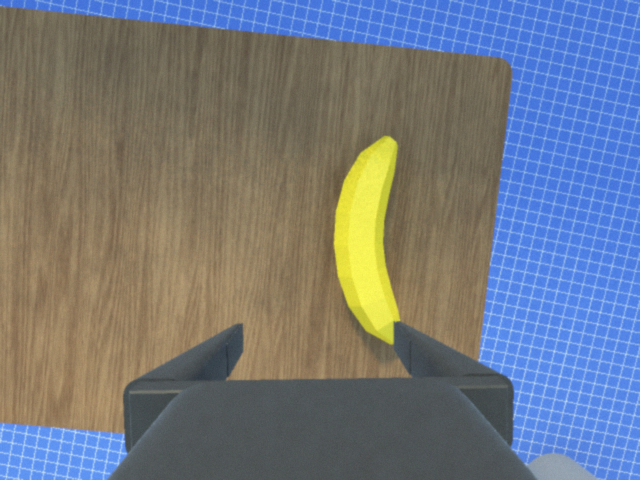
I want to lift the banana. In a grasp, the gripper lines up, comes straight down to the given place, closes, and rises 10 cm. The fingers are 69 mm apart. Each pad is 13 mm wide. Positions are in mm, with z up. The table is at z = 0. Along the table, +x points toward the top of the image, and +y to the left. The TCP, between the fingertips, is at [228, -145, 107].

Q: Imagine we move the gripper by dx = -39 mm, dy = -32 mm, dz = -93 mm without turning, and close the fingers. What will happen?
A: It slips out as the fingers close.

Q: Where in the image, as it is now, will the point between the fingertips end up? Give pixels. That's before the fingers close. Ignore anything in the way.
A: [362, 347]
